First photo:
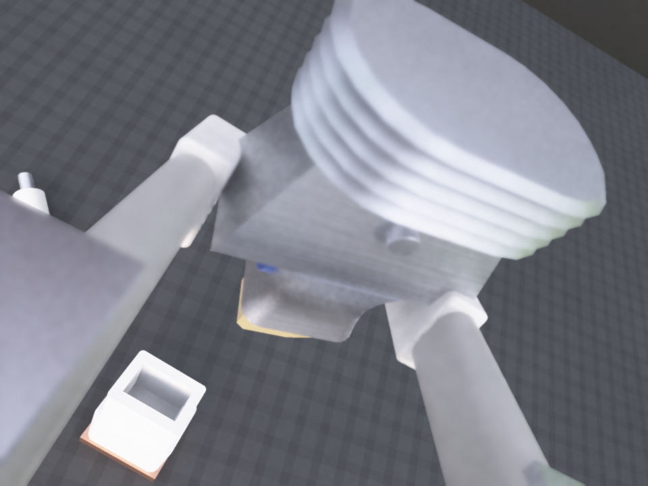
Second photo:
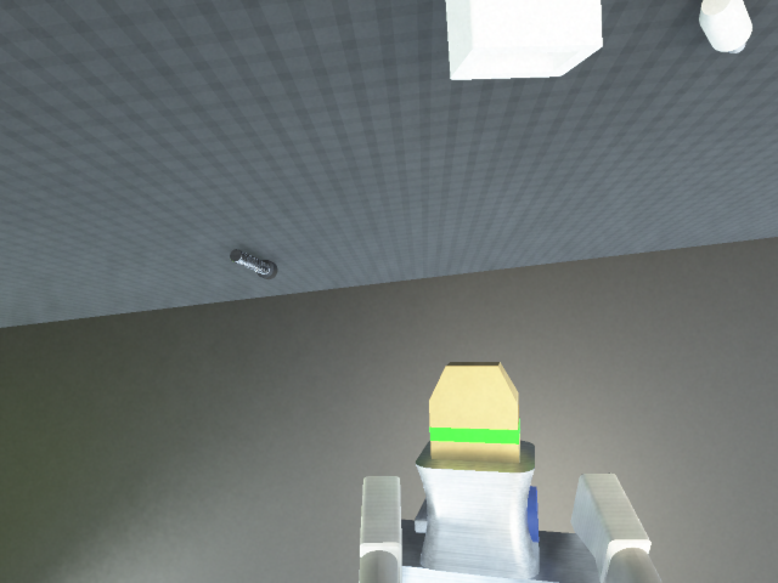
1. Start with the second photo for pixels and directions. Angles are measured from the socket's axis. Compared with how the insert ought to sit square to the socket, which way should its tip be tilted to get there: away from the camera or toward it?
Toward it
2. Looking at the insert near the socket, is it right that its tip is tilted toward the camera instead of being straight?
No
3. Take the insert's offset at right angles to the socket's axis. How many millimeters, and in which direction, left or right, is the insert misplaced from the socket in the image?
13.8 mm, left
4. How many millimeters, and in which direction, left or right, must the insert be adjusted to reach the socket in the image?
13.8 mm, right
